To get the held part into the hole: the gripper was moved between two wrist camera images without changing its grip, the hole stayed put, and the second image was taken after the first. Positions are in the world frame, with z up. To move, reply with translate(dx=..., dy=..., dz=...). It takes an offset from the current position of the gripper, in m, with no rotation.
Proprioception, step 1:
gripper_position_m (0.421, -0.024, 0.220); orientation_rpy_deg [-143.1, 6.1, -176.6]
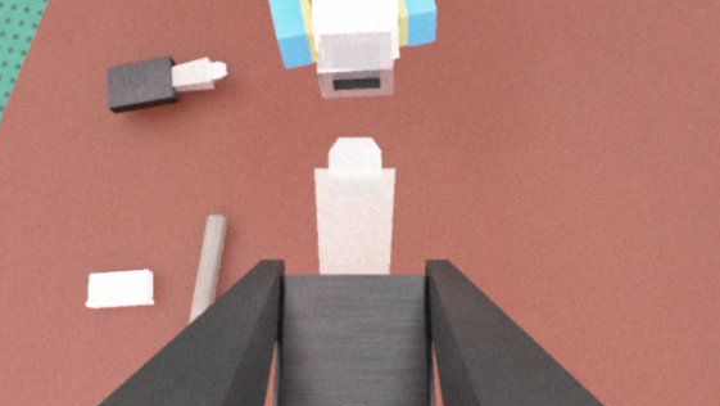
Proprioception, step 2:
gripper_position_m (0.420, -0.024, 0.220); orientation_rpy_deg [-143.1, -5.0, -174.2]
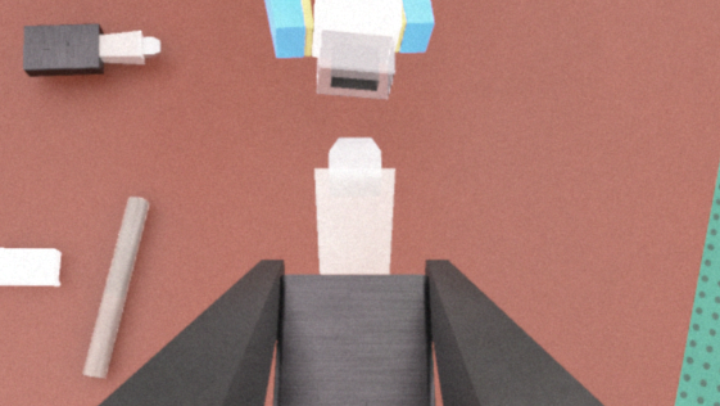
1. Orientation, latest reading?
[-143.1, -5.0, -174.2]

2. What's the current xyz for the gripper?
(0.420, -0.024, 0.220)

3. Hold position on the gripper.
translate(dx=0.000, dy=0.000, dz=0.000)

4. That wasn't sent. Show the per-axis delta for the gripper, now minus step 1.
(-0.001, 0.000, 0.000)
